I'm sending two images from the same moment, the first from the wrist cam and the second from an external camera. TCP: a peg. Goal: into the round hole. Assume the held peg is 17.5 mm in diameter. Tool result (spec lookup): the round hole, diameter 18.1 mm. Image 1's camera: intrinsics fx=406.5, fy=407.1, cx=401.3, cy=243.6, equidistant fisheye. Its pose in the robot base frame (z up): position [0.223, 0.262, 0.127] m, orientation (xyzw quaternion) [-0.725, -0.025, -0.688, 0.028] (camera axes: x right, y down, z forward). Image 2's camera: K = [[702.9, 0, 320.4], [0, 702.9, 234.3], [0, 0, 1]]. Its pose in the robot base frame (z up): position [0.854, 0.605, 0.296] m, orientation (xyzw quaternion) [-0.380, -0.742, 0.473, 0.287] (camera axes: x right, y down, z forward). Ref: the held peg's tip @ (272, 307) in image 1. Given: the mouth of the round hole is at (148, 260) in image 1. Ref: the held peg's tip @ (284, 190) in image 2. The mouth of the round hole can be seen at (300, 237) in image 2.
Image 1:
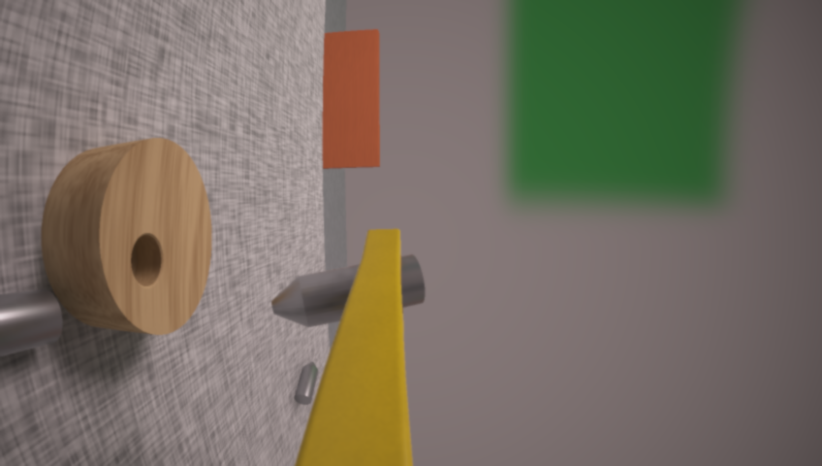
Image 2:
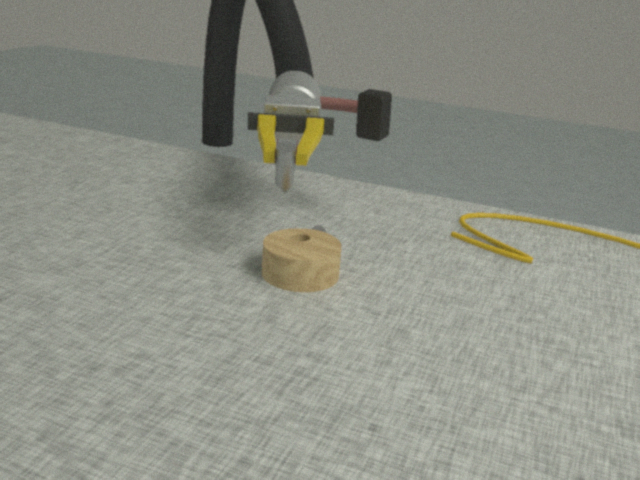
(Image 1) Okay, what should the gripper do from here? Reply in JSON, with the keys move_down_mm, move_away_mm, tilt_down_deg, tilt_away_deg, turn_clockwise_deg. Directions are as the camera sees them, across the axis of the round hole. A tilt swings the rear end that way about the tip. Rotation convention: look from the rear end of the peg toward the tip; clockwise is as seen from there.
{"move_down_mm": -14.6, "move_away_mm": -9.7, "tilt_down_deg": 11, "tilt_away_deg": -17, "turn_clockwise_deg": 0}
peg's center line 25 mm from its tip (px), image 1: (345, 293)
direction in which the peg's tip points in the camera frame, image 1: [-0.95, 0.17, -0.25]
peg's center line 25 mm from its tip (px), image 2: (285, 169)
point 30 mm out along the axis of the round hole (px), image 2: (302, 207)
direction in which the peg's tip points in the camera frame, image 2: [-0.06, 0.73, 0.68]
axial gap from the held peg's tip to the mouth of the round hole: 45.5 mm
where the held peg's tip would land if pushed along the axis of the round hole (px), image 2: (282, 236)
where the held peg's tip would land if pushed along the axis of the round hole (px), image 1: (162, 301)
